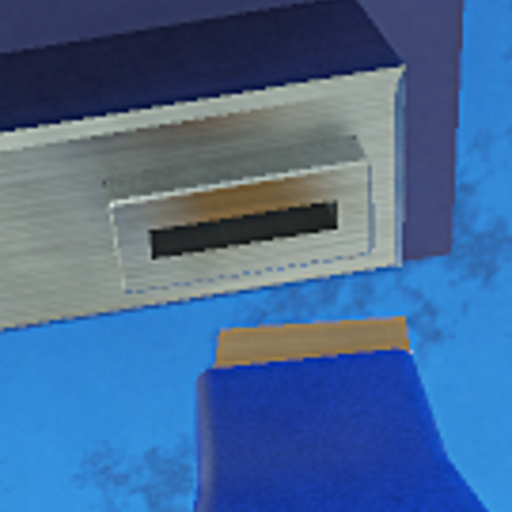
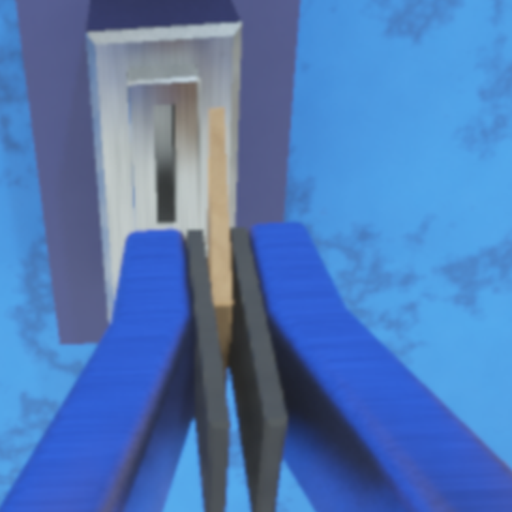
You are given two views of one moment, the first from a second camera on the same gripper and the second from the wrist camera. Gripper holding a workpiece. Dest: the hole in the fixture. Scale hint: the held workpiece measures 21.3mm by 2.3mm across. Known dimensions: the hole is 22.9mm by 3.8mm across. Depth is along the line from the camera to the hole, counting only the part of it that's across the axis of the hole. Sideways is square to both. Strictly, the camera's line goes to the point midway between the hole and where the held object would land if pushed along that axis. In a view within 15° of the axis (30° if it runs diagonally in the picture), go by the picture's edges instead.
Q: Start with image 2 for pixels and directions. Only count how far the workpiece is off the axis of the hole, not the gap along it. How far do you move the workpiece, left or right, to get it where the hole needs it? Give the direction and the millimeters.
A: 8 mm left

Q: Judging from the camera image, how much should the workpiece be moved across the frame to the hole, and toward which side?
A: 8 mm toward the left

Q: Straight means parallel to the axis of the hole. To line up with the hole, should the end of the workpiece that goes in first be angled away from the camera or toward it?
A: away

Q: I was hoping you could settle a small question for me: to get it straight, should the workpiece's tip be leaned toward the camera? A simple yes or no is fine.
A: No

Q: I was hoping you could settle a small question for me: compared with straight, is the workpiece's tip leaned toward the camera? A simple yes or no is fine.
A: Yes

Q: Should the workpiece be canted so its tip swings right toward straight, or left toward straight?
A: Left

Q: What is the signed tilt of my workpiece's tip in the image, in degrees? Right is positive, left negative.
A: 6°

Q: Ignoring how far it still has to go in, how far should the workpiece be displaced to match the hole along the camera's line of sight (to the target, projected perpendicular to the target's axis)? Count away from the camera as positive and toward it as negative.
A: +4 mm
